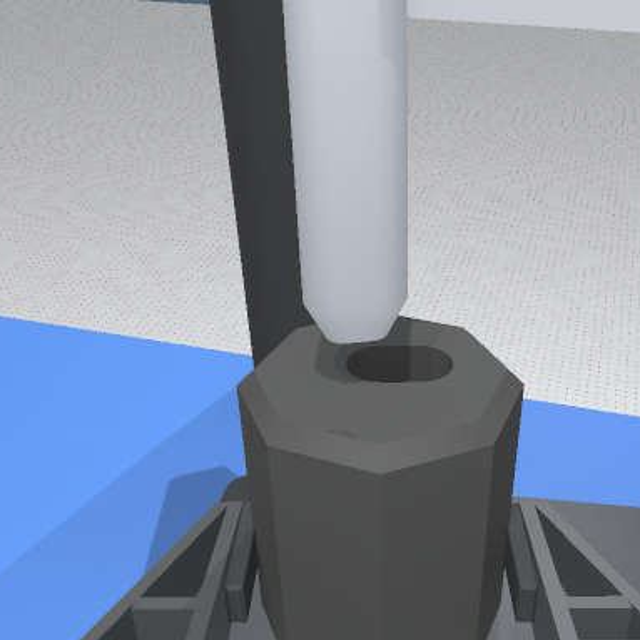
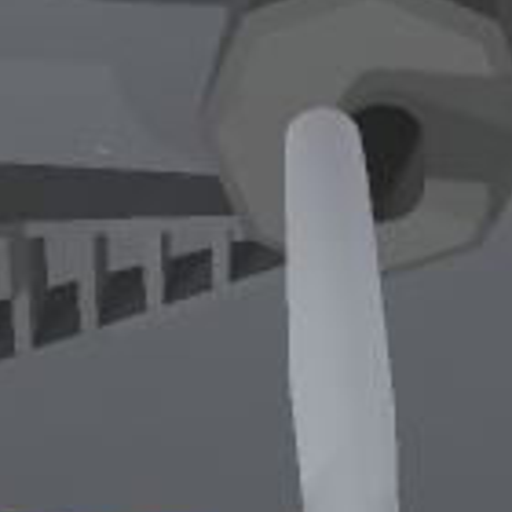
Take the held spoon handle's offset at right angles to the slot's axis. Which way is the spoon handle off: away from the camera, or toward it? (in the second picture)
toward
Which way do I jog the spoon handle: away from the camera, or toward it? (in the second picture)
away
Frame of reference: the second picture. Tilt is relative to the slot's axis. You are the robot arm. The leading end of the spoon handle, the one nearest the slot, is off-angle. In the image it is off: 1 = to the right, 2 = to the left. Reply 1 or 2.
2
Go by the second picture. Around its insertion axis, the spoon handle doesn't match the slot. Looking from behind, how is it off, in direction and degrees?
Counter-clockwise by 11°
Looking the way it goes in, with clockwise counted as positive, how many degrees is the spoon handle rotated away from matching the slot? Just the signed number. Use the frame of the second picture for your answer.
-11
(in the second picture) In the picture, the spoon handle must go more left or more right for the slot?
More right
